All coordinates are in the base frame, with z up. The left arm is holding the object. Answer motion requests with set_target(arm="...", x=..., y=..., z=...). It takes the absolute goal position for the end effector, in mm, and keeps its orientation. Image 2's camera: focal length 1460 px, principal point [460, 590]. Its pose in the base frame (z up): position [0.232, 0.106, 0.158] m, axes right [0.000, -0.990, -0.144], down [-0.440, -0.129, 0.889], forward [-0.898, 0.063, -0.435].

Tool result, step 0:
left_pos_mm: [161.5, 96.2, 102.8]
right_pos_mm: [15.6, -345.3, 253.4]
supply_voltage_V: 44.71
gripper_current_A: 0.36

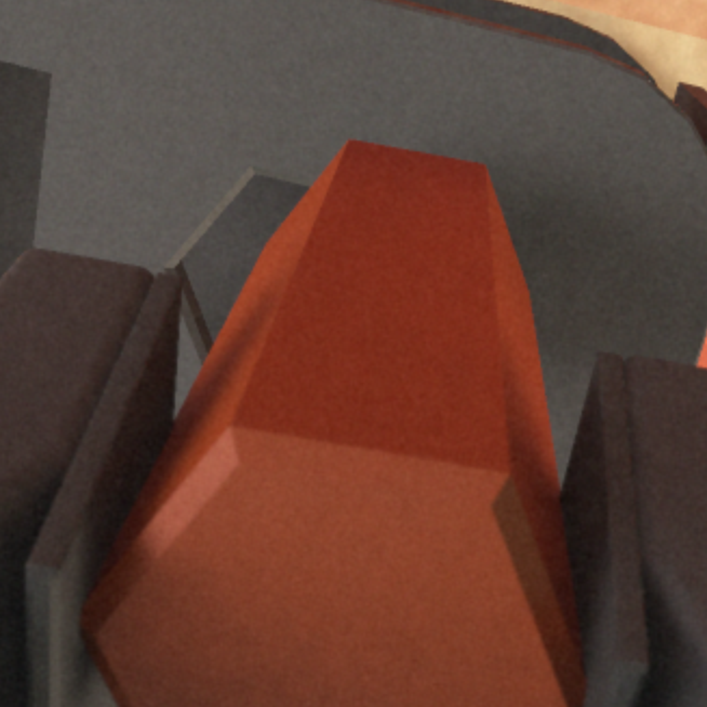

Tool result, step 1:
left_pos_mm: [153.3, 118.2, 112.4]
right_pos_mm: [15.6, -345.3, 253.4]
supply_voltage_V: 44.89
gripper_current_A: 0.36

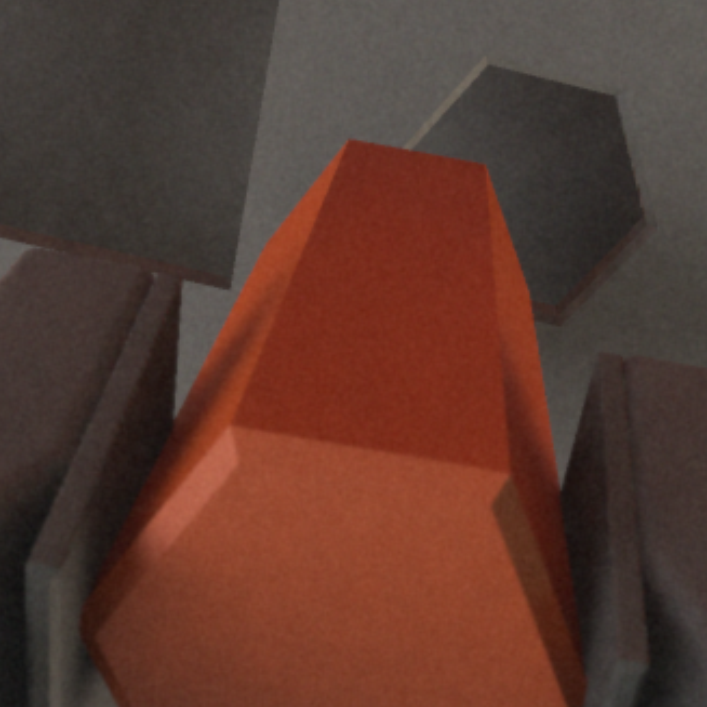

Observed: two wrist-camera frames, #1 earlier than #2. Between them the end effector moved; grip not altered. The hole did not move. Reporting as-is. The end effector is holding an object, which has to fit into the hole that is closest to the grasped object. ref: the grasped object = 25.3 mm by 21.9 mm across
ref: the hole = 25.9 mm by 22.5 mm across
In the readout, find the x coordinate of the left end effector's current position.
153.3
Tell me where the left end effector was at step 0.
[161.5, 96.2, 102.8]
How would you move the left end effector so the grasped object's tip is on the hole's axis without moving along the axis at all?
set_target(arm="left", x=157.0, y=106.4, z=107.8)
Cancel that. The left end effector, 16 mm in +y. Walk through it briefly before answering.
Now at [153.3, 118.2, 112.4]
Move by [0.0, 16.0, 0.0]
x: 153.3 + 0.0 = 153.3
y: 118.2 + 16.0 = 134.2
z: 112.4 + 0.0 = 112.4
So: set_target(arm="left", x=153.3, y=134.2, z=112.4)
